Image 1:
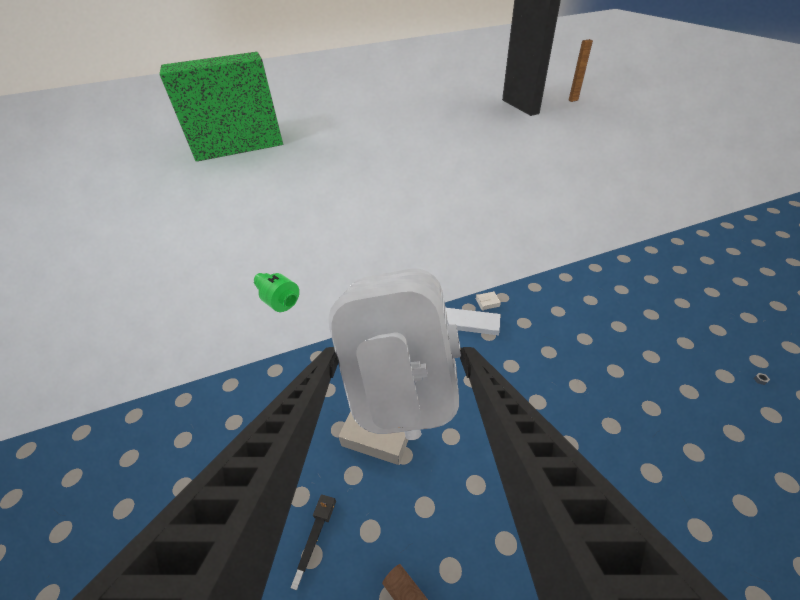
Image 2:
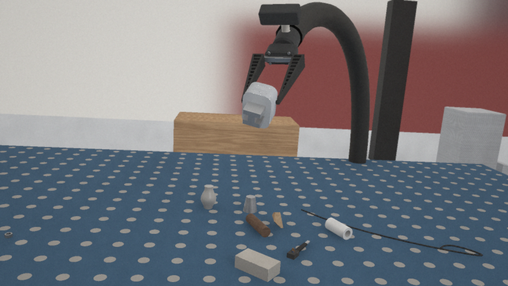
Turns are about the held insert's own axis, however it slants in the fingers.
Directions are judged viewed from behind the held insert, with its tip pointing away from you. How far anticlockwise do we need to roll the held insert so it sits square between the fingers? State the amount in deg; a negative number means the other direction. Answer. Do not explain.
-12
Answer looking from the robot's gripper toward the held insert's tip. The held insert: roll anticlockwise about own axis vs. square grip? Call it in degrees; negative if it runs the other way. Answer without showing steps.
+12
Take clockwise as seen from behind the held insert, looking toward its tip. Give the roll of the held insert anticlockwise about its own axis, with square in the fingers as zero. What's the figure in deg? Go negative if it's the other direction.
+12
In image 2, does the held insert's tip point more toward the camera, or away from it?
Toward
